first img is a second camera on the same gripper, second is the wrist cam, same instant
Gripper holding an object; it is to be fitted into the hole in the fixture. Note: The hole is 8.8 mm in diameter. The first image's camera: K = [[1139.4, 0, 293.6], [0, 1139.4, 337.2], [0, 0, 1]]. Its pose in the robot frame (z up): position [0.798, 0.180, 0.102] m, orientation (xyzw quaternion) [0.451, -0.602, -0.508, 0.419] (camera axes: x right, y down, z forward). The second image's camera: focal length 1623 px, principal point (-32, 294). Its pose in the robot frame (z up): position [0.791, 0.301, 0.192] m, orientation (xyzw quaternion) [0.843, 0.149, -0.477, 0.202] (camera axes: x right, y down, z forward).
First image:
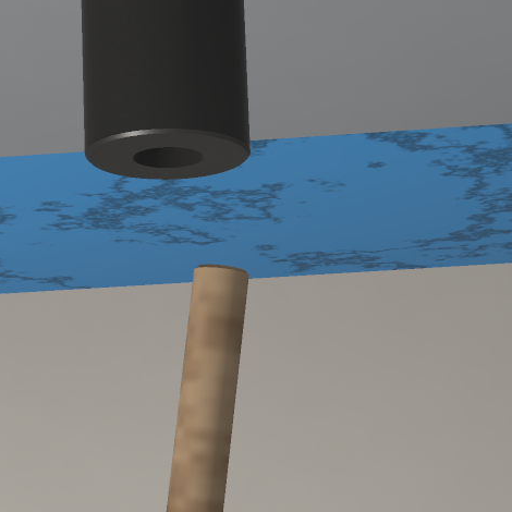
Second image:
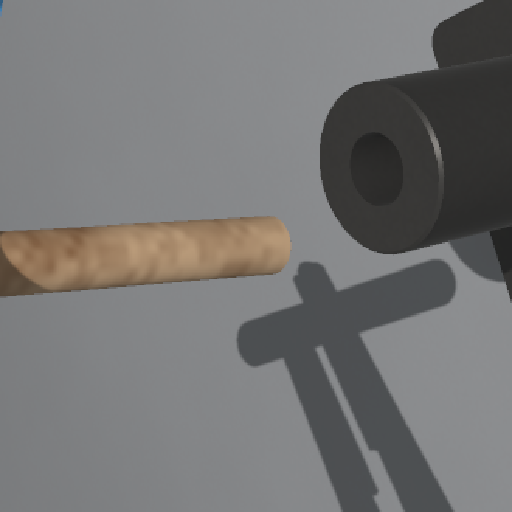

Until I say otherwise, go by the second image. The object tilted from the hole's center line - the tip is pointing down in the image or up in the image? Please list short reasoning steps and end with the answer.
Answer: Tip at (272, 244)
30 mm back along its center line: (59, 260)
If it were straight, that would be at (51, 297)
The difference has a component of 35.0 px up in the image
At about 9.59 px/mm, that's 35.0 / 9.59 = 3.6 mm
Its tail end leans asin(3.6 / 30) = 7° that way, so its tip points down in the image
So: Down
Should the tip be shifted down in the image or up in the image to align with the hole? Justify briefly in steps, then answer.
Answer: Tip at (272, 244), hole at (376, 169)
Gap along the axis ≈ 14.7 mm
Pushed straight in, it lands at (369, 221)
Its miss has a component of 49.6 px down in the image
Scale that way ≈ 8.55 px/mm
Offset = 49.6 / 8.55 = 5.8 mm
So: Up
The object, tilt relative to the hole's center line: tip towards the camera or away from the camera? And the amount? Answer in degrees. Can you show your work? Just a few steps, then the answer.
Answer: Tip at (272, 244)
30 mm back along its center line: (59, 260)
If it were straight, that would be at (51, 297)
The difference has a component of 13.3 px towards the camera
At about 4.91 px/mm, that's 13.3 / 4.91 = 2.7 mm
Its tail end leans asin(2.7 / 30) = 5° that way, so its tip points away from the camera
So: 5 deg away
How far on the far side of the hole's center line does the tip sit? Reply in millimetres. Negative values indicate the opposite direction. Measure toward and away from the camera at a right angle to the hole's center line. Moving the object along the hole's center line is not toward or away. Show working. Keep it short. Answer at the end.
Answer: The second image: tip at (272, 244), hole at (376, 169)
The first image: tip at (222, 269), hole at (168, 157)
Let g be the gap along the axis, d the offset away from the second image's camera, and s the offset downward in the second image
s ≈ 5.8 mm
In the second image it looks 12.8 mm out along the axis: 0.74 g + 0.67 d - 0.01 s = 12.8
In the first image it looks 6.0 mm across the axis (right is positive): 0.79 d + 0.61 s = 6.0
Solving: g = 14.6 mm, d = 3.1 mm
So: 3.1
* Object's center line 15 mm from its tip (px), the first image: (208, 393)
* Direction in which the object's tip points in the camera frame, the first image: [0.10, -0.99, 0.11]
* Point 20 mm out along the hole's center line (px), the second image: (241, 199)
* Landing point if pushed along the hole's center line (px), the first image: (217, 150)
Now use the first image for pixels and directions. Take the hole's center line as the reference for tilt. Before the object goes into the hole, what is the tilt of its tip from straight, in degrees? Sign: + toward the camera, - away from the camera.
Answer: +2°
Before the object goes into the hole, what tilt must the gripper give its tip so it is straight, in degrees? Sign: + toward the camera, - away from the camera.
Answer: -2°
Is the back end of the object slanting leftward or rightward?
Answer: It slants leftward.
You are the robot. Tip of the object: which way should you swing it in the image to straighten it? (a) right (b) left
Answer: b
